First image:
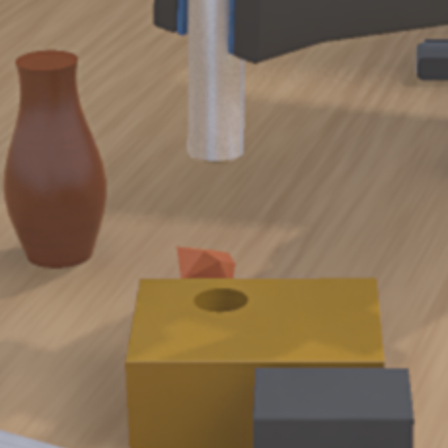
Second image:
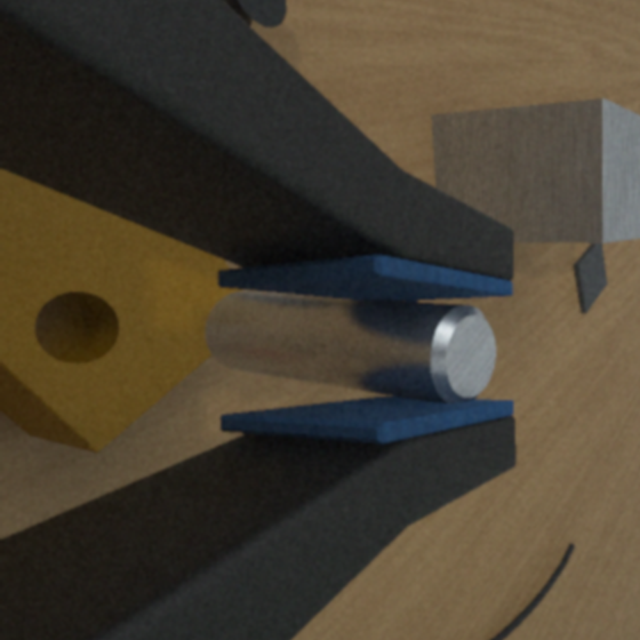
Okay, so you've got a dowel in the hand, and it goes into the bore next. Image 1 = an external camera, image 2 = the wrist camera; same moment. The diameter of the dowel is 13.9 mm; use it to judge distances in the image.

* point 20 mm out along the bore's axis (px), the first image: (219, 229)
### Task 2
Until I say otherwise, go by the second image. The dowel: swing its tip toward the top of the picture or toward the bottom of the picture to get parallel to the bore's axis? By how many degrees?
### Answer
0°
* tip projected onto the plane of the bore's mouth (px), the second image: (98, 316)
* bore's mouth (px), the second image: (79, 327)
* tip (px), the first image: (215, 156)
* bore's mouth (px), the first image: (220, 300)
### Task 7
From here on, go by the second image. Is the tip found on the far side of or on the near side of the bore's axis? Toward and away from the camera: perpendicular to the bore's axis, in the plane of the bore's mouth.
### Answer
far side
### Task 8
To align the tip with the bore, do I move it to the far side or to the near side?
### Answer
near side
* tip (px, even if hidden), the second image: (240, 331)
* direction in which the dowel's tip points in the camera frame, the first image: [-0.01, 0.91, 0.41]
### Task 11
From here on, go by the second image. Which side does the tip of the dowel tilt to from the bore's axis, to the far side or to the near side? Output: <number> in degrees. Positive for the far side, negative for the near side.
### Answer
+3
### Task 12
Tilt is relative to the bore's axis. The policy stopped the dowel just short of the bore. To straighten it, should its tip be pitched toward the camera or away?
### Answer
Its tip should be pitched toward the camera.
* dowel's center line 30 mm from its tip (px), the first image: (216, 38)
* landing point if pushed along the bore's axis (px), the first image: (219, 306)
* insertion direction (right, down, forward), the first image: [0.02, 0.89, 0.45]
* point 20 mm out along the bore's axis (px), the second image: (142, 335)
